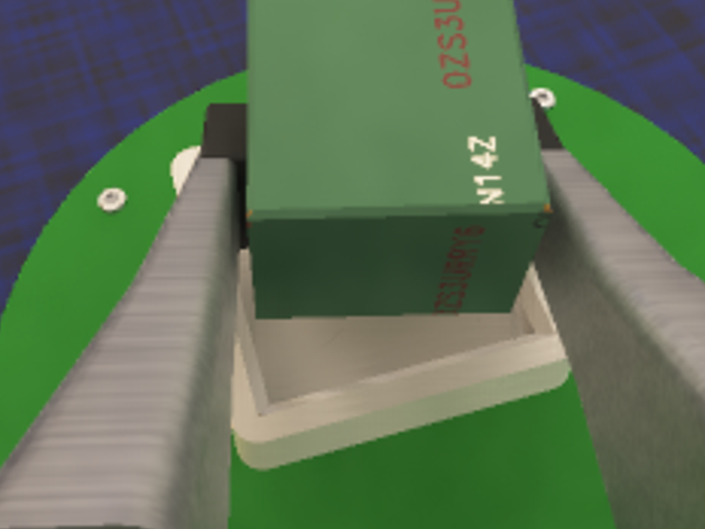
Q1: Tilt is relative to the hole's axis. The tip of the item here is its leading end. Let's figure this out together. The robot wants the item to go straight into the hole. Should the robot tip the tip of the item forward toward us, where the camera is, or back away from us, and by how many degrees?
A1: Forward toward us, 4 degrees.
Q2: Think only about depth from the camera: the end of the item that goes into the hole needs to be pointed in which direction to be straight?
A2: Toward the camera
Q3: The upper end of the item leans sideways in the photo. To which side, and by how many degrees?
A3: Right, 2°
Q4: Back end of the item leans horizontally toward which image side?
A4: Right
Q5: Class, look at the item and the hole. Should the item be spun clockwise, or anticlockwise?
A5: anticlockwise
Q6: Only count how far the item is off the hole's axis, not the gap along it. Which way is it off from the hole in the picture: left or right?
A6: Right
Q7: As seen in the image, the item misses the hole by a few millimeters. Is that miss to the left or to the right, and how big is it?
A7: To the right, 1.4 mm
